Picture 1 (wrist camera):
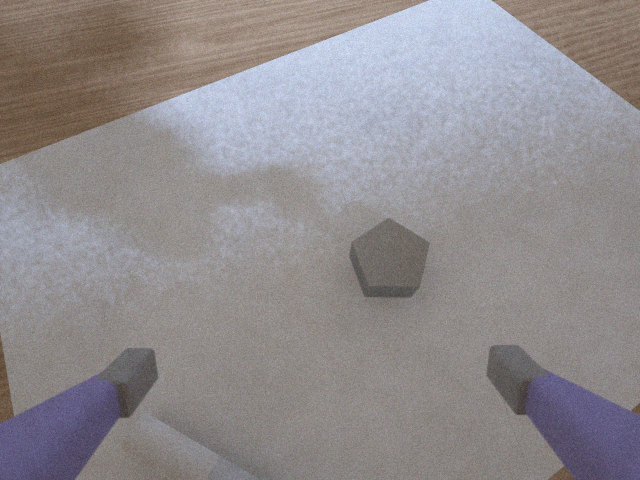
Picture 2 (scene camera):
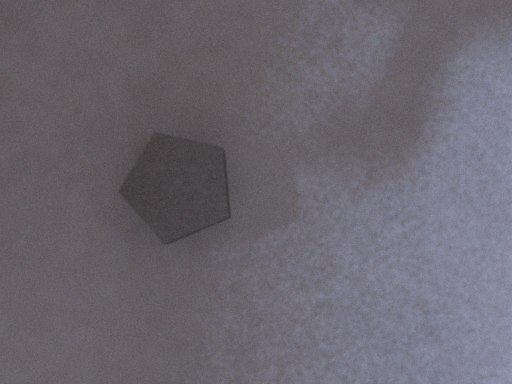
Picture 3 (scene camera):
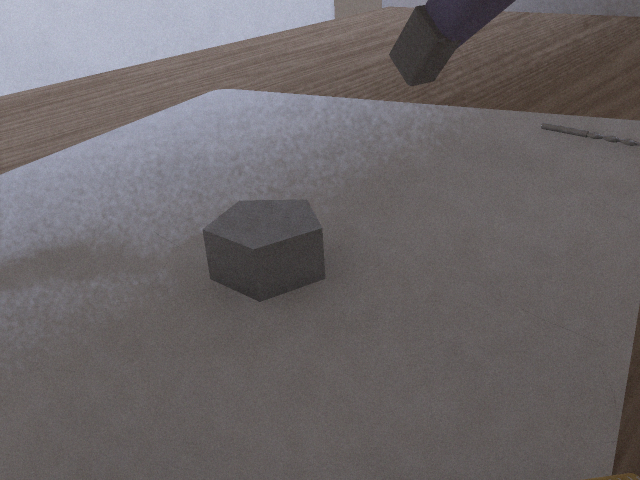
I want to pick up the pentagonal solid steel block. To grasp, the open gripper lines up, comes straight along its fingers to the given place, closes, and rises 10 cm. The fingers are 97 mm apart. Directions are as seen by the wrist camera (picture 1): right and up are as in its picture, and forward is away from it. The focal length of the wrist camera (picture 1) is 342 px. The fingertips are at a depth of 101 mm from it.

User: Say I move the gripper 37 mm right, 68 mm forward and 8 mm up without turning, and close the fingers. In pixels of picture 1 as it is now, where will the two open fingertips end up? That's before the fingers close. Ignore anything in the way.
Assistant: (298, 297) and (495, 295)

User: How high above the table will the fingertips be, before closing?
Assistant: 21 mm

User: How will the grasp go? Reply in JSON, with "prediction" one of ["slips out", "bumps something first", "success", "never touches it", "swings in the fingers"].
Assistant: {"prediction": "never touches it"}

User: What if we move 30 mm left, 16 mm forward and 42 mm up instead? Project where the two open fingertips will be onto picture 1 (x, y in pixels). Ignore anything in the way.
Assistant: (91, 222) and (375, 219)

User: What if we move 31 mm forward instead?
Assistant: (196, 334) and (447, 332)

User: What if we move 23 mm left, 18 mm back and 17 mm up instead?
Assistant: (25, 321) and (427, 318)
